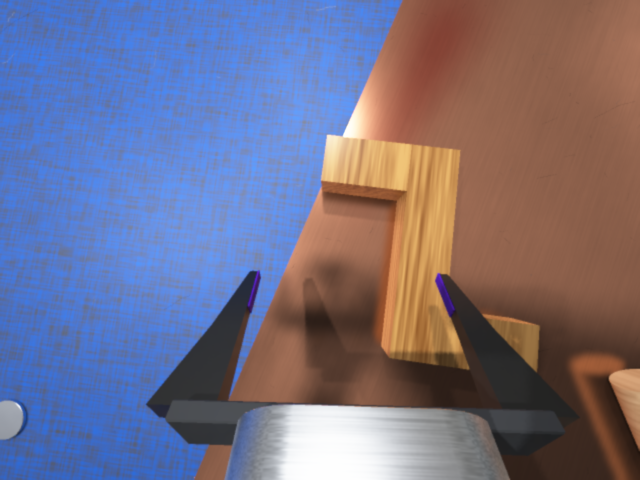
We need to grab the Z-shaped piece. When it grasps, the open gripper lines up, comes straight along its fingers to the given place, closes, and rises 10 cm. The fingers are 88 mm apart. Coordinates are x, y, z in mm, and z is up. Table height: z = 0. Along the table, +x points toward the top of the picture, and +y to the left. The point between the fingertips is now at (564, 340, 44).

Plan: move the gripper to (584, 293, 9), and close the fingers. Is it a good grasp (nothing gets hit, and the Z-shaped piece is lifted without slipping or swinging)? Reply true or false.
true

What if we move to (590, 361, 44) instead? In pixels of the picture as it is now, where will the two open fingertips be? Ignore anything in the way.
(221, 224) and (392, 226)

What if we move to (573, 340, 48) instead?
(258, 257) and (438, 259)
